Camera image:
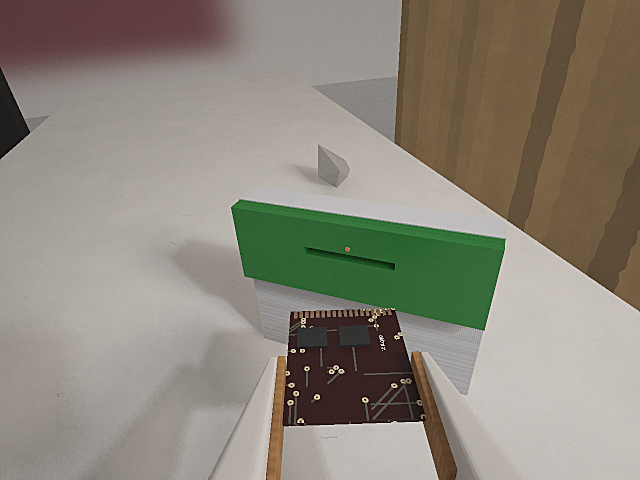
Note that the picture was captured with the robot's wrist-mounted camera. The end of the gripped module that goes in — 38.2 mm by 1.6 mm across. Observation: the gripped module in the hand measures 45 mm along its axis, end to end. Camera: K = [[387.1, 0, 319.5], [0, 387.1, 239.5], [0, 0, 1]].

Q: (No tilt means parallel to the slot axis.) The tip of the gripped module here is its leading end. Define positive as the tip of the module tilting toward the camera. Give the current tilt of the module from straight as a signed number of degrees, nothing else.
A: -12.2
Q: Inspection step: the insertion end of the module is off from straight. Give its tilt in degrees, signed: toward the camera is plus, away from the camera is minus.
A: -12.2°
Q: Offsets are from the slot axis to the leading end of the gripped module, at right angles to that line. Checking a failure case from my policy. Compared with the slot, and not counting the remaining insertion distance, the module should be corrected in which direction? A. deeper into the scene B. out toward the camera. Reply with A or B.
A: B
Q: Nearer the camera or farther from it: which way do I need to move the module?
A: Nearer the camera.
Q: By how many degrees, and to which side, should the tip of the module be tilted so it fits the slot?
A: 20.0° to the right
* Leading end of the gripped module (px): (342, 311)
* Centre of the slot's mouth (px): (347, 258)
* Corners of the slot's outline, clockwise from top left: (304, 246), (395, 263), (394, 270), (304, 253)
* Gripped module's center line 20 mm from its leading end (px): (346, 351)
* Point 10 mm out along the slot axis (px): (339, 271)
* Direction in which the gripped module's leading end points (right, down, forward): [-0.02, -0.49, 0.87]
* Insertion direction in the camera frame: [0.37, -0.52, 0.77]
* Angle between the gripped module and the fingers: 0.0°
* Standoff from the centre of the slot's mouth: 27 mm
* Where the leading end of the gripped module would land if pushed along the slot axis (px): (363, 268)
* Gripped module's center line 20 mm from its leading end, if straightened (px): (322, 351)
